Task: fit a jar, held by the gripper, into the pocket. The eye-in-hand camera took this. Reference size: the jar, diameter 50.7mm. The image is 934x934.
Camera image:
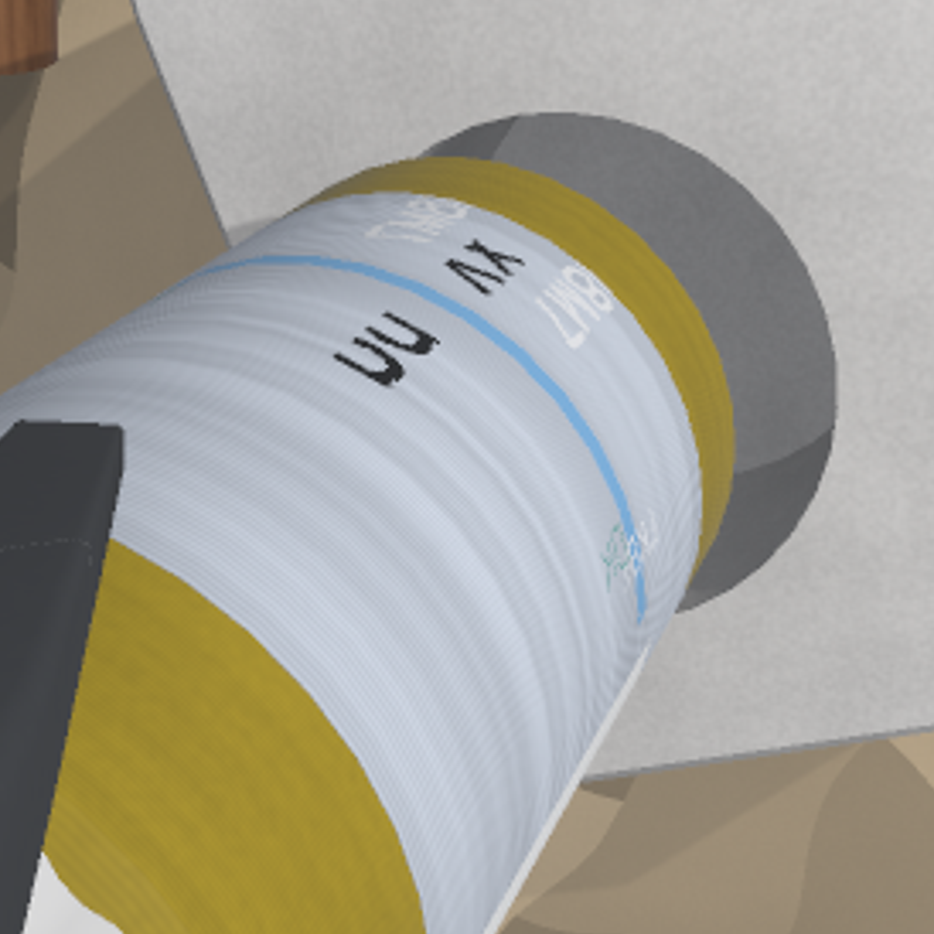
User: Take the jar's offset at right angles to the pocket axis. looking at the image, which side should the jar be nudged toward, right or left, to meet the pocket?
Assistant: right
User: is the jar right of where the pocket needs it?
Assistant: no
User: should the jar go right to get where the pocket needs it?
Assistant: yes
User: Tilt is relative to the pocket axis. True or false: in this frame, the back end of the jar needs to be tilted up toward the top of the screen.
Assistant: True
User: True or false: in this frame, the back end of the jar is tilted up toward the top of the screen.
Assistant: False
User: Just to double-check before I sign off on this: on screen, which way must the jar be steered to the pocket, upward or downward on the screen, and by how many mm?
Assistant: Upward, 0.9 mm
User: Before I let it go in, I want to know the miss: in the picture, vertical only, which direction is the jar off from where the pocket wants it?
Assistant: Down
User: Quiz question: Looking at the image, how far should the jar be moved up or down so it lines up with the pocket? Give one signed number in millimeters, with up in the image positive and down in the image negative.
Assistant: +0.9 mm
